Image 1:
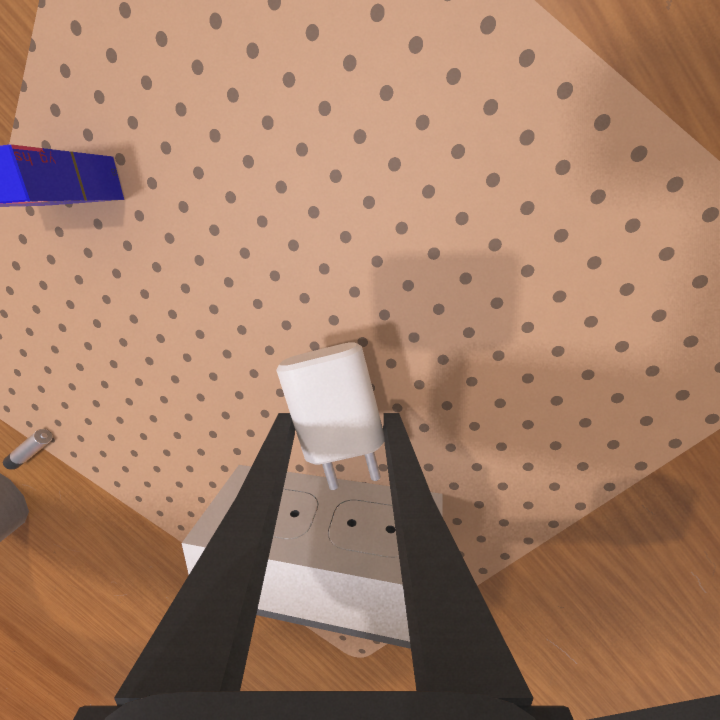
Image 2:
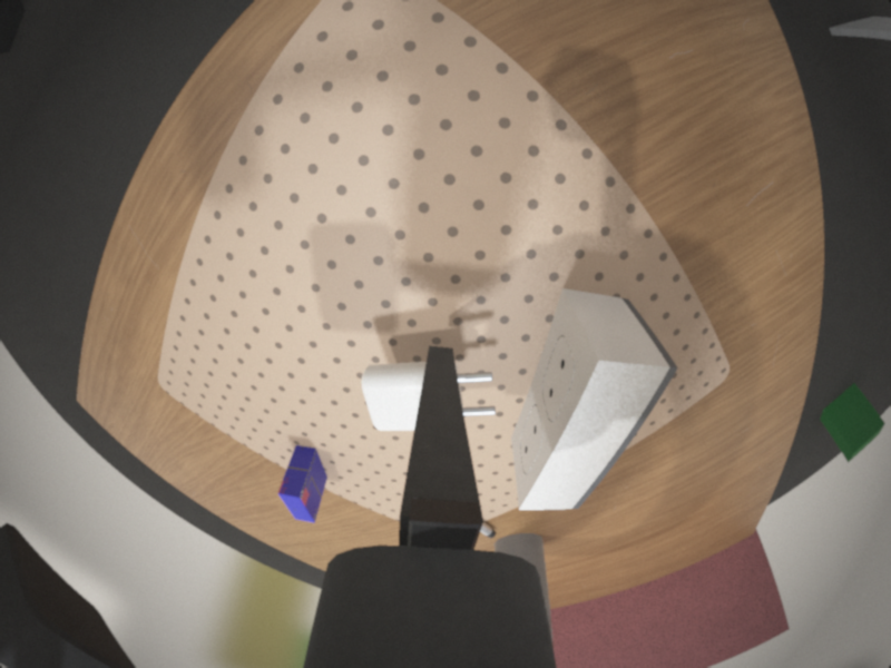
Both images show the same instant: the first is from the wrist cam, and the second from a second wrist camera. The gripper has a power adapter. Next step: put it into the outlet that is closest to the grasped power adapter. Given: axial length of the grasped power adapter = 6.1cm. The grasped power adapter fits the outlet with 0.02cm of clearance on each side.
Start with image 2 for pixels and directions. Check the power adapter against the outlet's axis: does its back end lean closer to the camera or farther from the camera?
farther
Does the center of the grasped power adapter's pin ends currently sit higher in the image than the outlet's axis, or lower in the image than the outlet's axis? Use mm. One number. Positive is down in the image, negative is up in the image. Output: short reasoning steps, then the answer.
Leading end at (494, 393), outlet at (556, 379)
Gap along the axis ≈ 30.7 mm
Pushed straight in, it lands at (555, 398)
Its miss has a component of 19.5 px down in the image
Scale that way ≈ 2.06 px/mm
Offset = 19.5 / 2.06 = 9.5 mm
Answer: 9.5
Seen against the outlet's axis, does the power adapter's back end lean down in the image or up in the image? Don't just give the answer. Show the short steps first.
Leading end at (494, 393)
50 mm back along its center line: (392, 397)
If it were straight, that would be at (386, 382)
The difference has a component of 15.3 px down in the image
At about 2.07 px/mm, that's 15.3 / 2.07 = 7.4 mm
Its back end leans asin(7.4 / 50) = 9° that way, so its leading end points up in the image
Answer: down
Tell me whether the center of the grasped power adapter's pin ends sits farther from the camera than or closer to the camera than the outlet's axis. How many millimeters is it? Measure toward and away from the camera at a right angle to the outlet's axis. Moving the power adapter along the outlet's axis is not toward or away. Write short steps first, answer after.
Image 2: leading end at (494, 393), outlet at (556, 379)
Image 1: leading end at (355, 483), outlet at (370, 526)
Let g be the gap along the axis, d the offset away from image 2's camera, and s the offset downward in image 2
s ≈ 9.5 mm
In image 2 it looks 28.4 mm out along the axis: 0.93 g + 0.36 d - 0.01 s = 28.4
In image 1 it looks -7.5 mm across the axis (right is positive): -0.57 d - 0.82 s = -7.5
Solving: g = 30.8 mm, d = -0.5 mm
Answer: closer, 0.5 mm
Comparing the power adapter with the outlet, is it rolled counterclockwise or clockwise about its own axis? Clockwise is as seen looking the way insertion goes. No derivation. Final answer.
counterclockwise
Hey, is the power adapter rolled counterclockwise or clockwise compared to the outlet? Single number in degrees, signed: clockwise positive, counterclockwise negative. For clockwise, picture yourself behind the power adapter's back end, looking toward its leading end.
-12
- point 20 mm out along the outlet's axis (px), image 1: (372, 493)
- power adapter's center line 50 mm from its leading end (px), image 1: (325, 378)
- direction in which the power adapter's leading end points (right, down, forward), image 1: [0.25, 0.94, 0.24]
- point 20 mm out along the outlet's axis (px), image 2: (517, 375)
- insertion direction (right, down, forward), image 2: [0.99, 0.11, 0.03]
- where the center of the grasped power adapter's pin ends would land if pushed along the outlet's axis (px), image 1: (354, 534)
